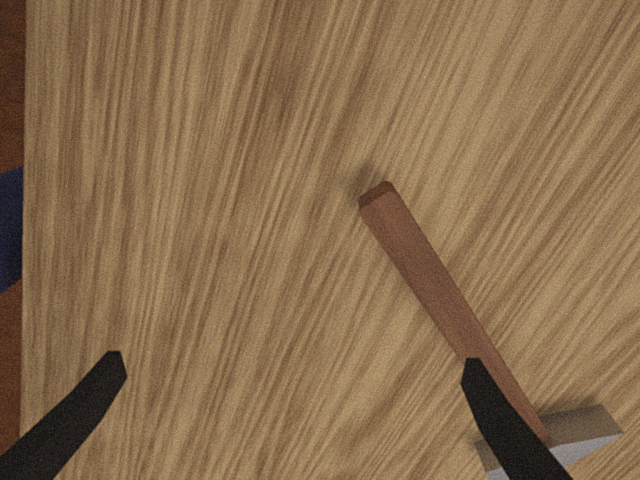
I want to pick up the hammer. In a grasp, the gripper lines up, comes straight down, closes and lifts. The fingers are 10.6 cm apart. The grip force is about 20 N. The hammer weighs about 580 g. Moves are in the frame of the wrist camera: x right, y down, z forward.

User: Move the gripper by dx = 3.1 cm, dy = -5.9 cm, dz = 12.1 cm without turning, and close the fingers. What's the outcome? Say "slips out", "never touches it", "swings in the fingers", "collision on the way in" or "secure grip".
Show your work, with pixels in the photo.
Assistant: Open fingertips: [270, 208] and [441, 211]
Their height above the table: 0.7 cm
Way in: clear.
The fingers overlap it by 1.3 cm from their tips.
They meet a corner or a slope.
That's too steep for friction to hold.
Answer: slips out

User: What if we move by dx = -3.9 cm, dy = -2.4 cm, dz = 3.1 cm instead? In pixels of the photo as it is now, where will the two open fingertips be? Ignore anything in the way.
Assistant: [65, 277] and [334, 282]

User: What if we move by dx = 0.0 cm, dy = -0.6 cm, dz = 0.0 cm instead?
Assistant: [124, 344] and [463, 350]

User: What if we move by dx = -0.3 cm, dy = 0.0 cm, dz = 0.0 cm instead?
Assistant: [116, 364] and [454, 371]
